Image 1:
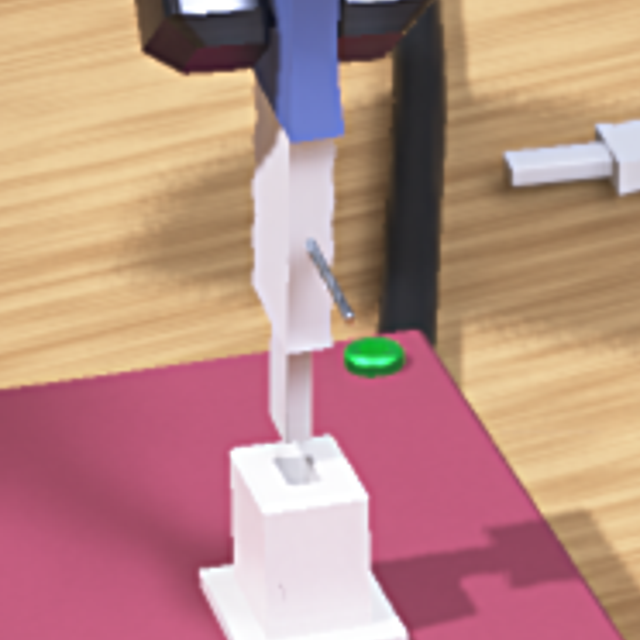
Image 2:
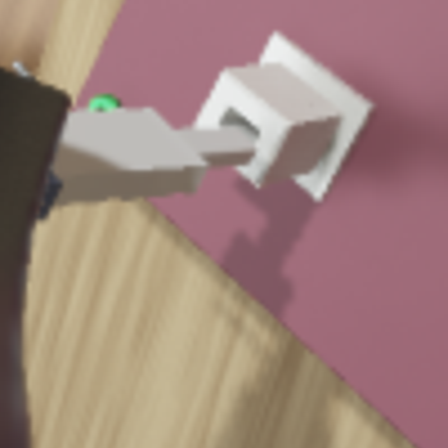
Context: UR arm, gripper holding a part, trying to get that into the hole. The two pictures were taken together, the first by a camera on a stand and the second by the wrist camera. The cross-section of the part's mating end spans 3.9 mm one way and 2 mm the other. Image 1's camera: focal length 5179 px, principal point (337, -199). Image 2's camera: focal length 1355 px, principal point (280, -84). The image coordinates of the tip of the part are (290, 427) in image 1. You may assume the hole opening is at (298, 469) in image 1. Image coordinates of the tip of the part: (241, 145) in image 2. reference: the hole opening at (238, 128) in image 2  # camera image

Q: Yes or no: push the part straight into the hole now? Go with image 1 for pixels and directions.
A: No. Tilt the part's tail end 2° left and 8° away from the camera, pivoting on its tip. Move the part 2 mm towards the camera. Then push it straight in.
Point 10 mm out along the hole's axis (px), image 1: (294, 337)
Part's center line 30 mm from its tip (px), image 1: (294, 53)
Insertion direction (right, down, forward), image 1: [0.02, 0.94, 0.35]
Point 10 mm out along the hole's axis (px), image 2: (174, 141)
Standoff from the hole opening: 2 mm
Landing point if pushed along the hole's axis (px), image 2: (254, 142)
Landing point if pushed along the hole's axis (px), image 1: (291, 454)

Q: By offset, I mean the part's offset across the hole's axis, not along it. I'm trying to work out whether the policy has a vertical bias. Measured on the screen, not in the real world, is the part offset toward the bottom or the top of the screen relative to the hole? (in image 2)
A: Bottom

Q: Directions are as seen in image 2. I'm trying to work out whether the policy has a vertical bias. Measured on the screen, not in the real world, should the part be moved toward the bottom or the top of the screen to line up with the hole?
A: Top
